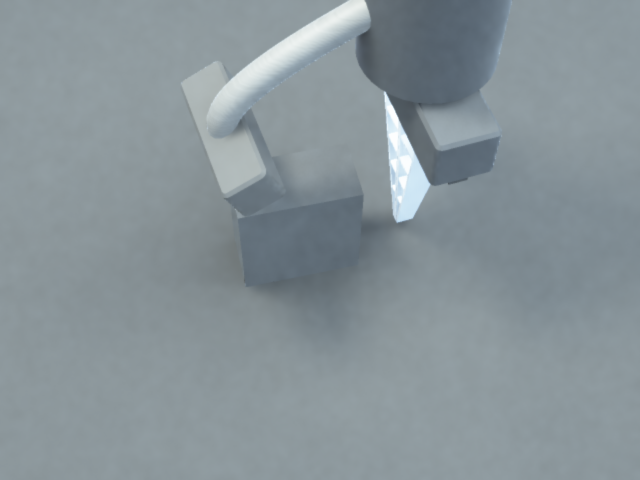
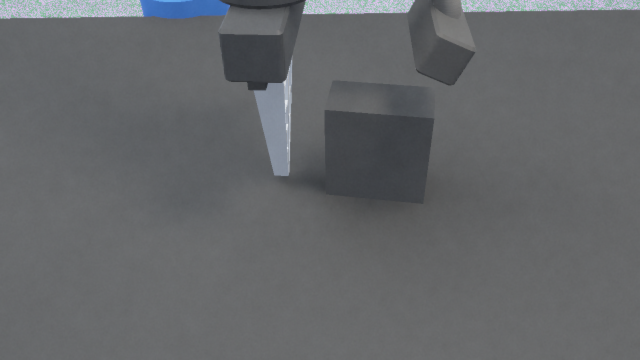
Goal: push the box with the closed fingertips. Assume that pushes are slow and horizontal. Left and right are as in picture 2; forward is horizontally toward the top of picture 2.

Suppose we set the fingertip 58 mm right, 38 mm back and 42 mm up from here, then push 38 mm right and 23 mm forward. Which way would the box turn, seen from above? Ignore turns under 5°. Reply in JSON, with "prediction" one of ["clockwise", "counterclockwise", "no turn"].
{"prediction": "counterclockwise"}
